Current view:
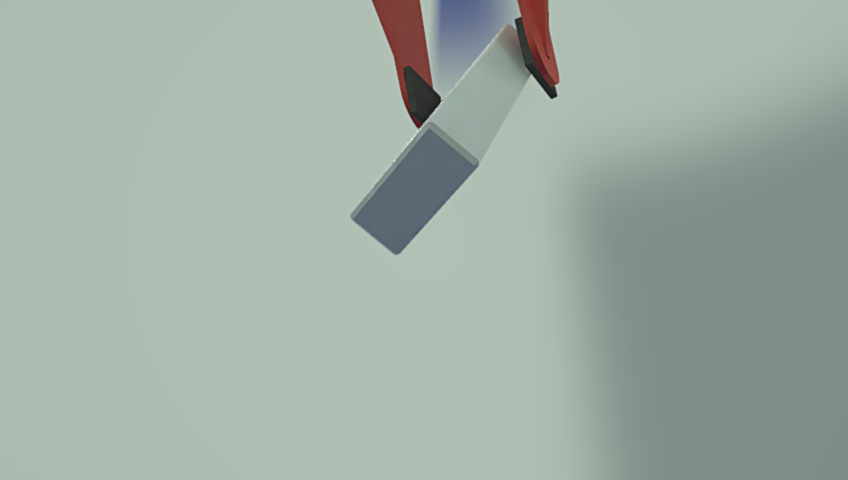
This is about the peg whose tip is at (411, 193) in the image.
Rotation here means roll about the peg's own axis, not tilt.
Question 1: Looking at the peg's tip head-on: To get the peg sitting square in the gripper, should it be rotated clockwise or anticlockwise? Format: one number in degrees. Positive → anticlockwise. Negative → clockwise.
-27
